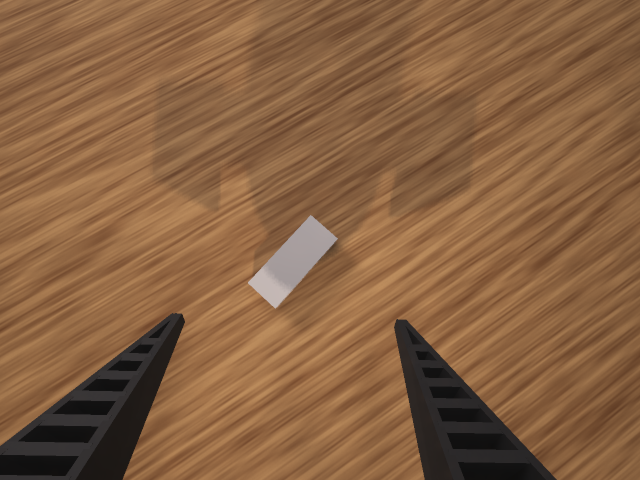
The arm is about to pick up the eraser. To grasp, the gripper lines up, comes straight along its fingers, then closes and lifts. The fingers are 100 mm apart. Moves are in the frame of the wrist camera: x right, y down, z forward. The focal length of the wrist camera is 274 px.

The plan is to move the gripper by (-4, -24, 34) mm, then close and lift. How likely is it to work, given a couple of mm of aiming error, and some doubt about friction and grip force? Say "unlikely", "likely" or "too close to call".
too close to call
